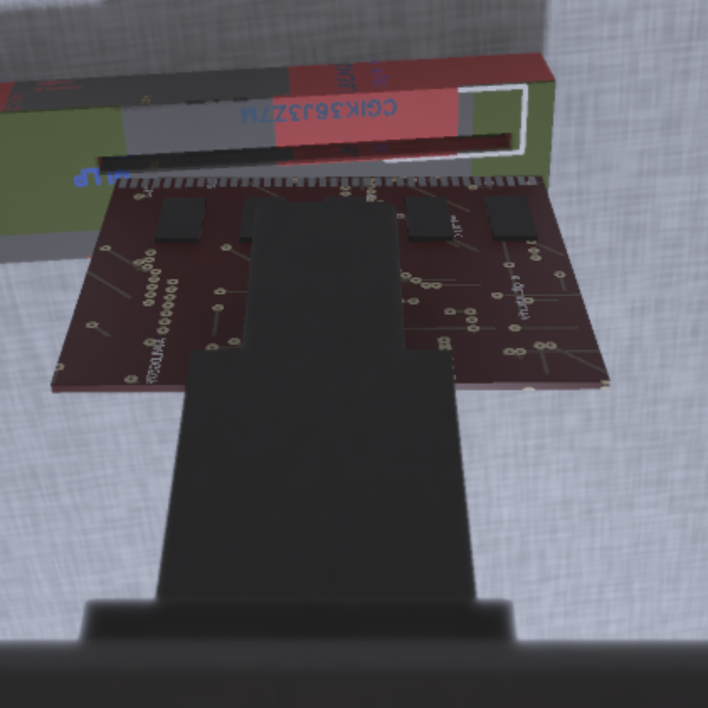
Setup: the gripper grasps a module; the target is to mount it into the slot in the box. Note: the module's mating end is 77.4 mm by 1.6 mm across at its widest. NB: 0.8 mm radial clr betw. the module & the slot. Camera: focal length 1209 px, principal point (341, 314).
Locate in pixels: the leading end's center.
(329, 180)
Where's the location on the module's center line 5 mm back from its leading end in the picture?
(329, 193)
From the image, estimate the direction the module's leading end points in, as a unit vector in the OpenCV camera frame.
[-0.01, -0.54, 0.84]
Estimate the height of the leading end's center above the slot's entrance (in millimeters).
12
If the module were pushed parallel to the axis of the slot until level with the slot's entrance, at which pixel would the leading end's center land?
(326, 151)
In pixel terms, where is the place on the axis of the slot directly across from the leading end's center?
(308, 182)
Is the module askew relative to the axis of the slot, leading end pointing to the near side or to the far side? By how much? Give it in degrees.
0°
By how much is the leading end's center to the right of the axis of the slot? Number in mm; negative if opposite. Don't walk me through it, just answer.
4
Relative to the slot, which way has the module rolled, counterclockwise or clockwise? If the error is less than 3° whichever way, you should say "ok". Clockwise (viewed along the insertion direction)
ok
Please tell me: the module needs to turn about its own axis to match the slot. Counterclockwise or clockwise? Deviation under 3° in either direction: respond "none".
none
